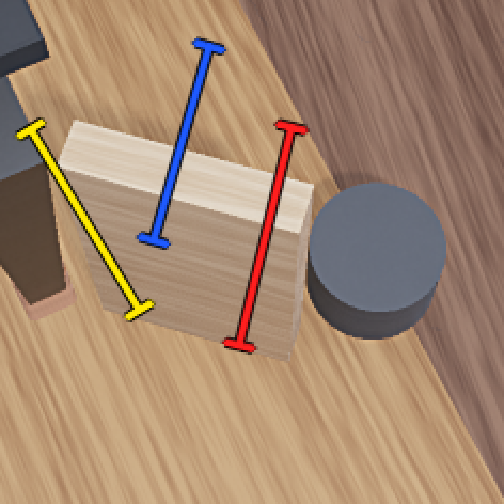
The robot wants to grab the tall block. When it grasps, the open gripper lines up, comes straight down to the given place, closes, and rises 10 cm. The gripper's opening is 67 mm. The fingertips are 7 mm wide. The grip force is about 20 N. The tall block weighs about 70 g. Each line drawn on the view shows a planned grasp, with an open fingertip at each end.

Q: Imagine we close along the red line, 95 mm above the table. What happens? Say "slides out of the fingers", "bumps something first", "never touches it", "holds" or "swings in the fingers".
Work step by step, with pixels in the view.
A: Open fingertips: (239, 345) and (291, 127)
Way in: clear.
The fingers overlap it by 27 mm from their tips.
Width at the pads: 14 mm
Once gripped, the pads press on it head-on.
Weight: about 70 g
Center of mass: (194, 255), 22 mm horizontally from the middle of where it's gripped
The pads can hold that.
Answer: holds
